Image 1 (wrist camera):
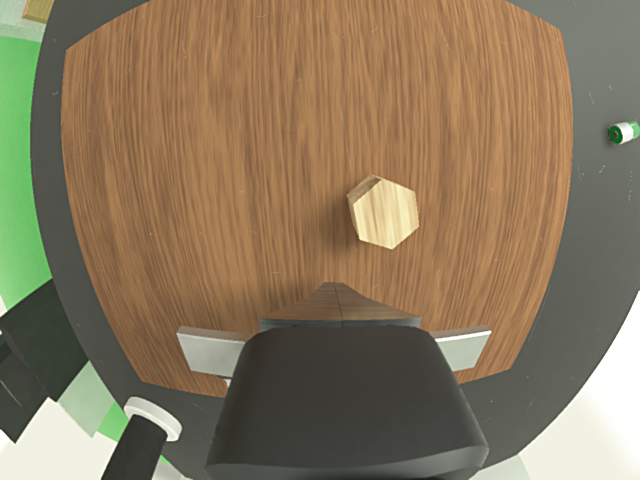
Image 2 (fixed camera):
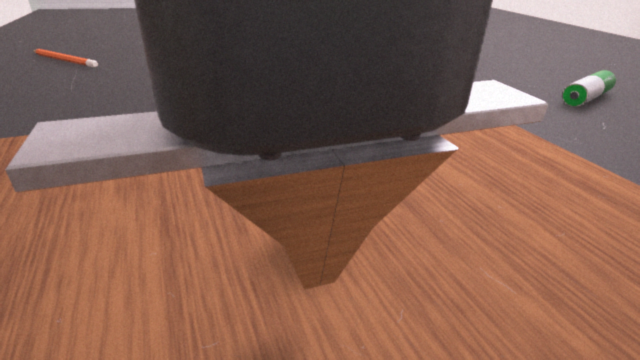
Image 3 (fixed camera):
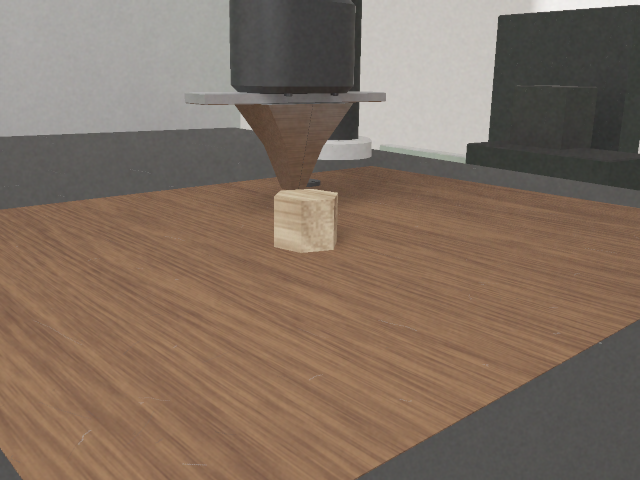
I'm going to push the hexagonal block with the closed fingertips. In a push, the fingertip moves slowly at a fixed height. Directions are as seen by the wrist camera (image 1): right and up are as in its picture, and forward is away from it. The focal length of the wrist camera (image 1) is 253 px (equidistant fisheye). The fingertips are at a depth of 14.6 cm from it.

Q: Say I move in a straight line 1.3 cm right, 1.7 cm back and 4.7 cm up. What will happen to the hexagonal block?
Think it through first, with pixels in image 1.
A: The push goes from (333, 289) to (359, 205).
In image 1, it goes mostly up.
The center of mass is at (381, 209). Projected to the push's height, it's at (384, 212).
The push's line passes left of the center of mass.
Pushing up, left of the center of mass, turns it clockwise.
Answer: It slides, and turns clockwise by about 45° (seen from above).
